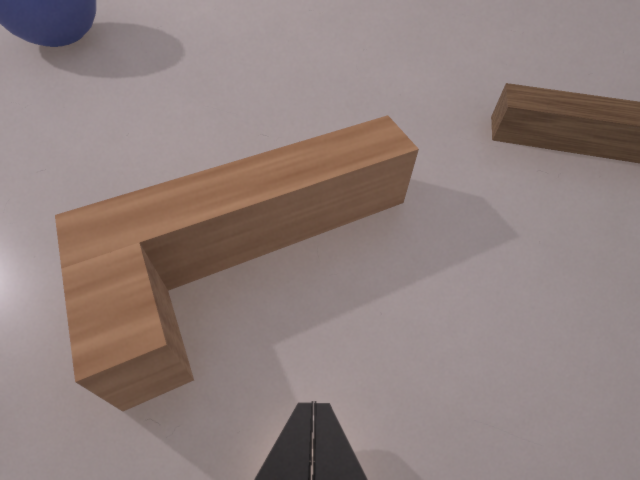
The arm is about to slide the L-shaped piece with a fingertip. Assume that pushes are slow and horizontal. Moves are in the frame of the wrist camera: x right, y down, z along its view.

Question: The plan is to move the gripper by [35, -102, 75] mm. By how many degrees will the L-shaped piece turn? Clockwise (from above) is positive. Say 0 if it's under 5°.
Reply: -15
